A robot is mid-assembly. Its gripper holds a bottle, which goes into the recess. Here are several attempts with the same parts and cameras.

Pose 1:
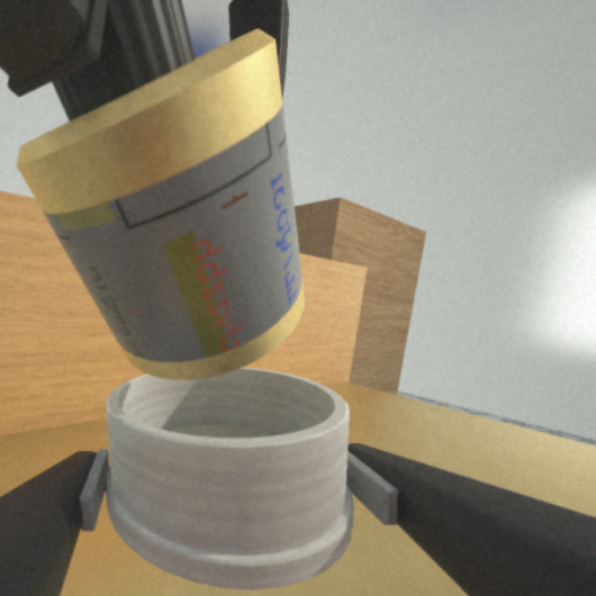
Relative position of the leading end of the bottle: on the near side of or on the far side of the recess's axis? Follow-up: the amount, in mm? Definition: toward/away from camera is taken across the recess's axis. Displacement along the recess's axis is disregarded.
11 mm to the far side
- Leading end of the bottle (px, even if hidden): [206, 317]

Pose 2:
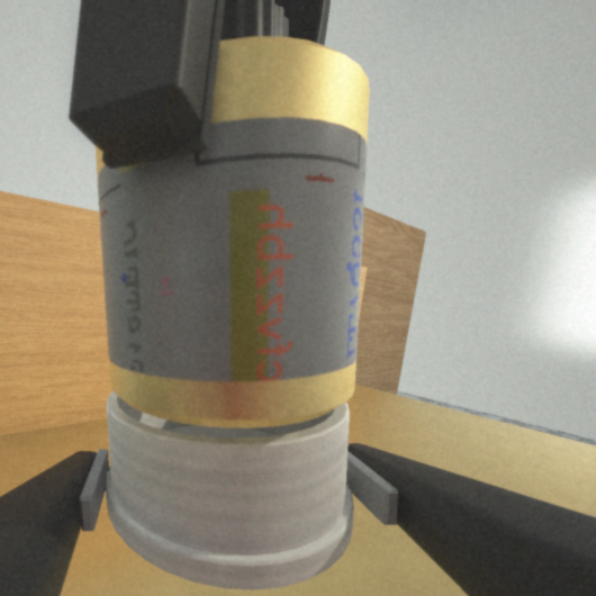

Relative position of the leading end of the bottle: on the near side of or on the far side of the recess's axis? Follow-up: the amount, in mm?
8 mm to the near side
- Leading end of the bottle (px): [222, 385]
